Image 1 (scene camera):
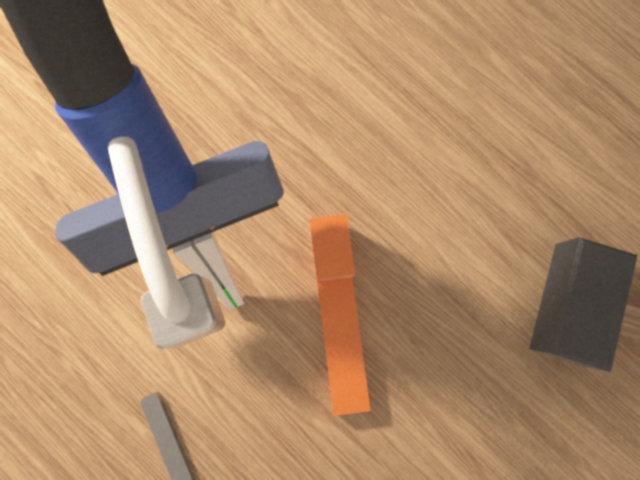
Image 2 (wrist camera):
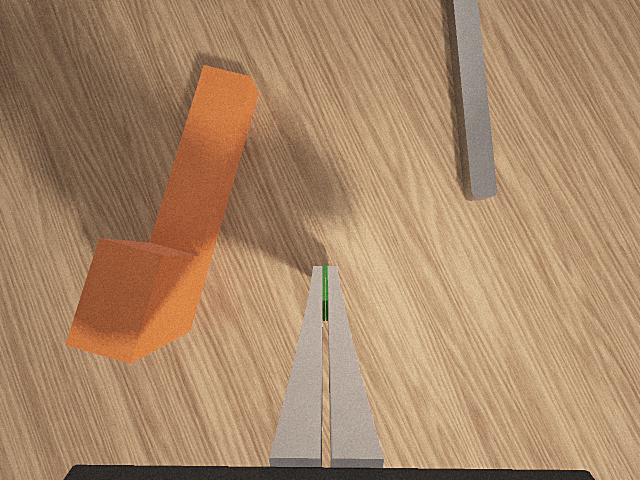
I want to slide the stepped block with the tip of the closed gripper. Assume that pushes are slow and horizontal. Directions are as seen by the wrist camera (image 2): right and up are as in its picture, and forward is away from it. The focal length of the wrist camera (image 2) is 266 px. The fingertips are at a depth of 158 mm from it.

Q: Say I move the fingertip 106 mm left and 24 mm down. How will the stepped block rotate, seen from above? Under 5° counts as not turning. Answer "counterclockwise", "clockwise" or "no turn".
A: clockwise

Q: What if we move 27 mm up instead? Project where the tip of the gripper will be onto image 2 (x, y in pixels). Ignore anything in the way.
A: [325, 228]
